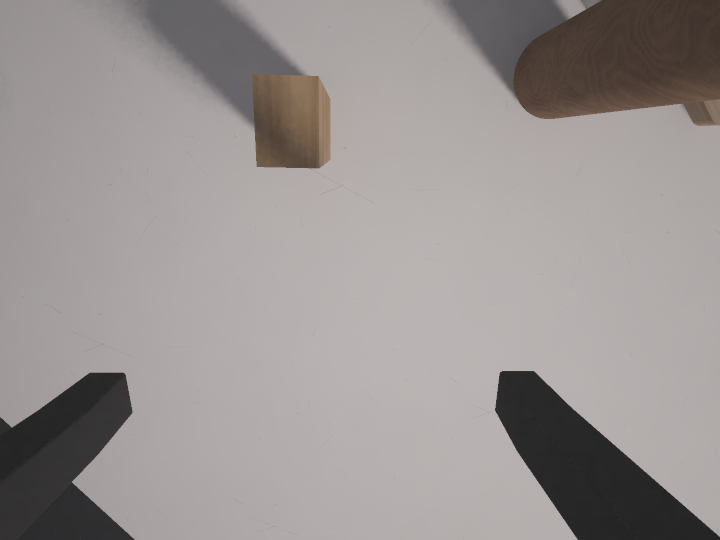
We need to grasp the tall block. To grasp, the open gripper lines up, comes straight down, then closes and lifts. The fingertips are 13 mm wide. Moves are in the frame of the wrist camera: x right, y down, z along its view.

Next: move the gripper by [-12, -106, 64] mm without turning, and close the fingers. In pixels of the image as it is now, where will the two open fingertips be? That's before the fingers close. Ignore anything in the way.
[185, 96] and [417, 98]

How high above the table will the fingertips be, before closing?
25 mm

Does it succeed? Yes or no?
Yes

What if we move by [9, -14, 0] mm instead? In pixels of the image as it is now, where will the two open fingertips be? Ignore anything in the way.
[163, 339] and [531, 338]

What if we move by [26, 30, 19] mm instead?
[247, 470] and [558, 467]

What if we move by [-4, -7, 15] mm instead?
[144, 355] and [467, 354]
